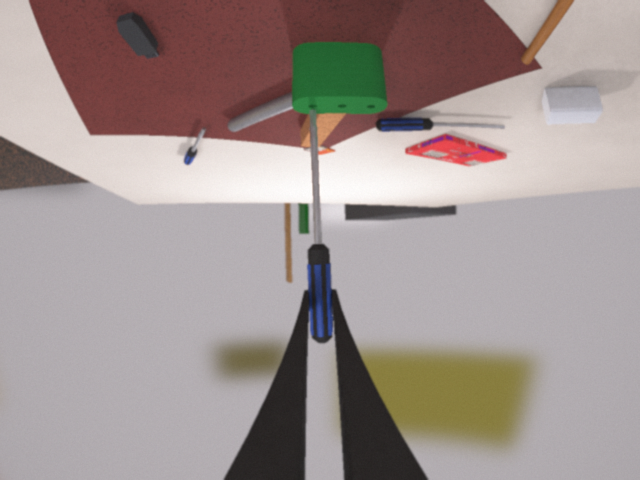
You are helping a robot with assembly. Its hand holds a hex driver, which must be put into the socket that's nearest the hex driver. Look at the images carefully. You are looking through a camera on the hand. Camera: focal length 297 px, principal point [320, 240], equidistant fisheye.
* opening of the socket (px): [312, 106]
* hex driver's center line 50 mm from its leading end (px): [316, 201]
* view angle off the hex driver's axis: 66°
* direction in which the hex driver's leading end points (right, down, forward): [-0.04, -1.00, -0.02]
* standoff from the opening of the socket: 0.0015 m
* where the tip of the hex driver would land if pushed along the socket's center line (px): [312, 108]
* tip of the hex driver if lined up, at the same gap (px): [312, 109]

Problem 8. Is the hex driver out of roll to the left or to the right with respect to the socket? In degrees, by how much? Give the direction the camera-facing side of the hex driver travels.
Can't tell exactly from this view: somewhere between 32° left and 30° right. I'd look again from closer, or from another side.

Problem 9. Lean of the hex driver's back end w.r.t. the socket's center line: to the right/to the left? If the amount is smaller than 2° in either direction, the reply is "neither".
neither

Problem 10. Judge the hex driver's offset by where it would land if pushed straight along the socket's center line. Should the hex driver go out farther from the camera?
No
